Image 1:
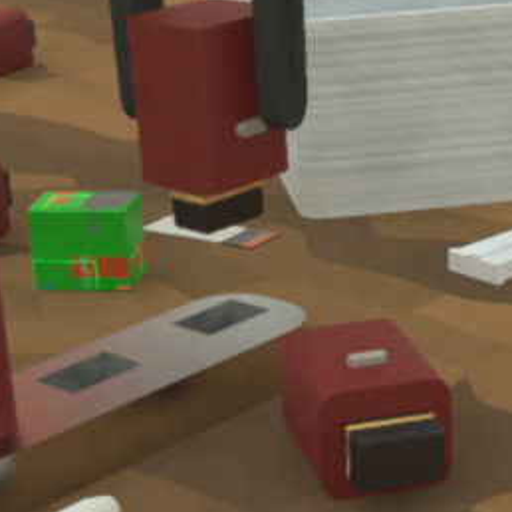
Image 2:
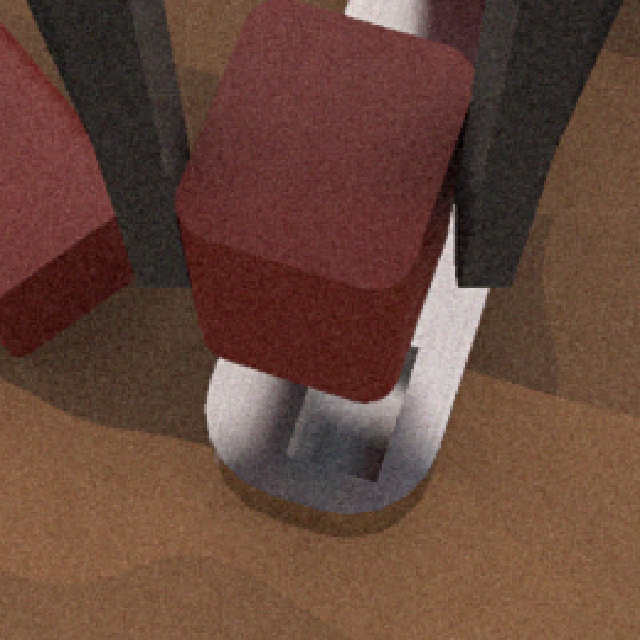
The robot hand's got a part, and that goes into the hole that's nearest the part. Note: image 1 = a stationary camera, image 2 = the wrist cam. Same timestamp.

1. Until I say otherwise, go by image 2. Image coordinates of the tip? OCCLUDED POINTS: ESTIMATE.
(326, 309)

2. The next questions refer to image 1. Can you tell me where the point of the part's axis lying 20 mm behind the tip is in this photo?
(212, 123)

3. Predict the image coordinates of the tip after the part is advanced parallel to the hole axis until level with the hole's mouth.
(227, 324)

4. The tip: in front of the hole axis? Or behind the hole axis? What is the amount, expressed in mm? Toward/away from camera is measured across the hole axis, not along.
5 mm in front

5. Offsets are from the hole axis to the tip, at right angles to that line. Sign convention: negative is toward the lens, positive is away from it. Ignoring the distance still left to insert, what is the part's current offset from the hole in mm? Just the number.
-5

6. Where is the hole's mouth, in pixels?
(221, 316)

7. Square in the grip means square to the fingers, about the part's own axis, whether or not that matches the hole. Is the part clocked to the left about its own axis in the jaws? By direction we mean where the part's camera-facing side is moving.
Yes

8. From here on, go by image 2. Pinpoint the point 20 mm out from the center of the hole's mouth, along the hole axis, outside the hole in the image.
(356, 346)

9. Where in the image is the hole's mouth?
(353, 400)

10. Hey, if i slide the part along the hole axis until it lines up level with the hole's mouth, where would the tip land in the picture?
(326, 373)

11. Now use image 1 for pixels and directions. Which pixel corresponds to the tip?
(219, 221)

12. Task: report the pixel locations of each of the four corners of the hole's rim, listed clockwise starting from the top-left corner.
(170, 324), (231, 298), (270, 309), (209, 335)

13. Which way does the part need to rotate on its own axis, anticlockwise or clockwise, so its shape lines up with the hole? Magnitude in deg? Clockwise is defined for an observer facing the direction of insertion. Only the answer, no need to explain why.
1 degree anticlockwise

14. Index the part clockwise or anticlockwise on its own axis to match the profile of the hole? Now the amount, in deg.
1 degree anticlockwise

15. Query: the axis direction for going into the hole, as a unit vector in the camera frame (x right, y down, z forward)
[0.04, 0.91, 0.42]

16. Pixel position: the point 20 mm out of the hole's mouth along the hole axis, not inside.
(213, 225)

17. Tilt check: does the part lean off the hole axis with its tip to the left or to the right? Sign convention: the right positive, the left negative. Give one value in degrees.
0
